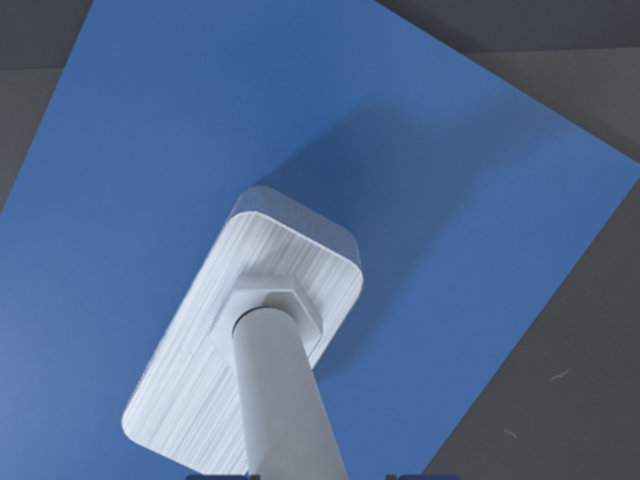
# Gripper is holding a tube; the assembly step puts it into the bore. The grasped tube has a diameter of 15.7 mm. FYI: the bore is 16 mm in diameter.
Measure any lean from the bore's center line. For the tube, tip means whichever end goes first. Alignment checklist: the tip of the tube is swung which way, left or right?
left
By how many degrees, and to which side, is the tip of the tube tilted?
10.5° to the left
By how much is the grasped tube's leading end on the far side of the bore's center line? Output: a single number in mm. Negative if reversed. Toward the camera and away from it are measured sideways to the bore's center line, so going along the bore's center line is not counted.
-1
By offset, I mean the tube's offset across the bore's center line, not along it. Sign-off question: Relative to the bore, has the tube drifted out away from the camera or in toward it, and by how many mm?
In toward the camera, 1 mm
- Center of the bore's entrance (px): [265, 336]
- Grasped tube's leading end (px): [265, 338]
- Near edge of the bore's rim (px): [270, 306]
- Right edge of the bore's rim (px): [297, 342]
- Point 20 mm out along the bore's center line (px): [257, 379]
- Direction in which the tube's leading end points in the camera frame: [-0.18, -0.32, 0.93]
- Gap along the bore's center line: 4 mm
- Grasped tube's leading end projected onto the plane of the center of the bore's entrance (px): [267, 331]
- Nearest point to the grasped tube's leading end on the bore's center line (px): [263, 343]
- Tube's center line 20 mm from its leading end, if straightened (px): [258, 382]
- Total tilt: 10.6°
